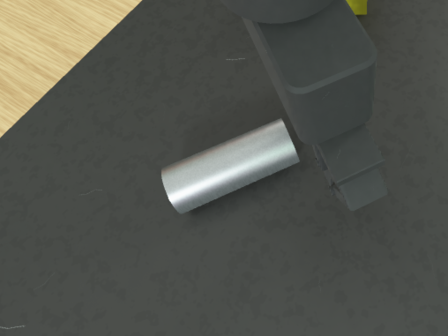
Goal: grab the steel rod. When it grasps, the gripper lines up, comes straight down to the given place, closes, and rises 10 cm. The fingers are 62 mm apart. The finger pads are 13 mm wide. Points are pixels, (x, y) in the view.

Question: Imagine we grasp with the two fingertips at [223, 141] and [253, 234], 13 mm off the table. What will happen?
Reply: It's held firmly, and lifts cleanly.
